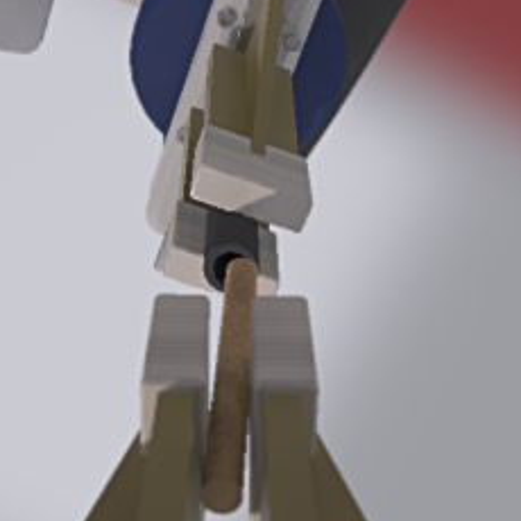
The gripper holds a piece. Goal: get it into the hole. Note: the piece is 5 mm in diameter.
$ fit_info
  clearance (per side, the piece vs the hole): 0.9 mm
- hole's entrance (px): x=231, y=269
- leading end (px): x=242, y=272
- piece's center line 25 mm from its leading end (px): x=235, y=346
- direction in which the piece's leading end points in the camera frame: [0.06, -0.50, 0.87]
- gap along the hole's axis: 26 mm
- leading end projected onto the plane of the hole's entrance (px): x=242, y=209

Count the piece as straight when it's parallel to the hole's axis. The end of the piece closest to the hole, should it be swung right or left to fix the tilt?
It should be swung left.

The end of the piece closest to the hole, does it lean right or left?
It leans right.

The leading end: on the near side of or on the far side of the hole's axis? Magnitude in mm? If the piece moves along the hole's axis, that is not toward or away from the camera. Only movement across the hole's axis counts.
near side, 12 mm

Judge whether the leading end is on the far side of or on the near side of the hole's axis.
near side
